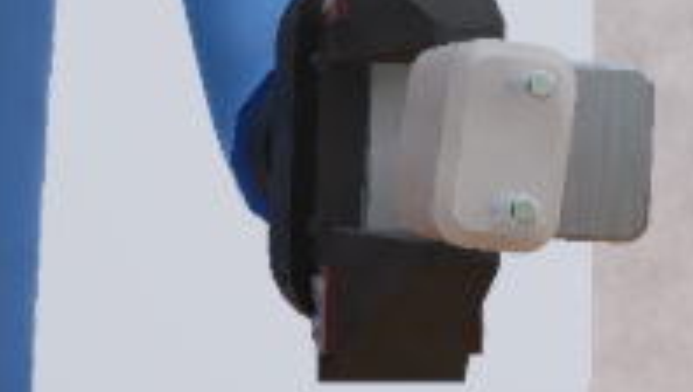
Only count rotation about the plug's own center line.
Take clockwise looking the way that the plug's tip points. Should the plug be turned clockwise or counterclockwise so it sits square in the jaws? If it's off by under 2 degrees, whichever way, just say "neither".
Clockwise
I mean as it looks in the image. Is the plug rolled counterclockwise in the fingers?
No
